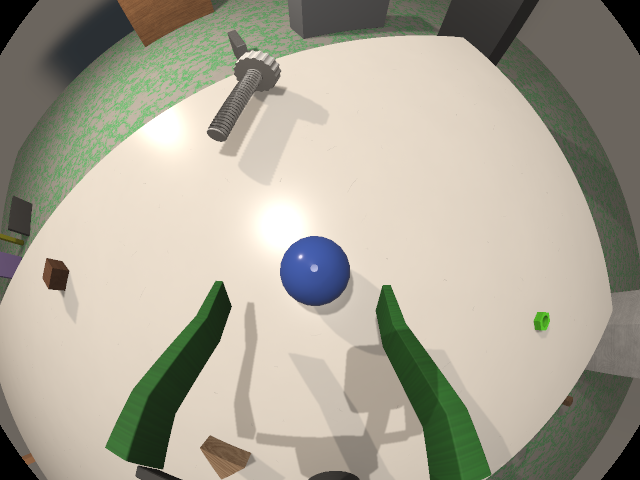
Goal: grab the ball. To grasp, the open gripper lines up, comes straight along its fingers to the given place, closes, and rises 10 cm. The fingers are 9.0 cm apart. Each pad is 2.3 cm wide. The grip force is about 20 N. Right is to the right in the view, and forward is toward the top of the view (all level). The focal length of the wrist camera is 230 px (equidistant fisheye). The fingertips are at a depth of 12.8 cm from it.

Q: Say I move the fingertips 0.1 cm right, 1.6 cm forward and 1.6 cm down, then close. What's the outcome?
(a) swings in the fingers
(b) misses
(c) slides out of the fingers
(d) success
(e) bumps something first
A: d

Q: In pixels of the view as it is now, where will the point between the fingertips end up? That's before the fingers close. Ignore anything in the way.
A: [304, 272]

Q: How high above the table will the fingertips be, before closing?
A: 2.1 cm
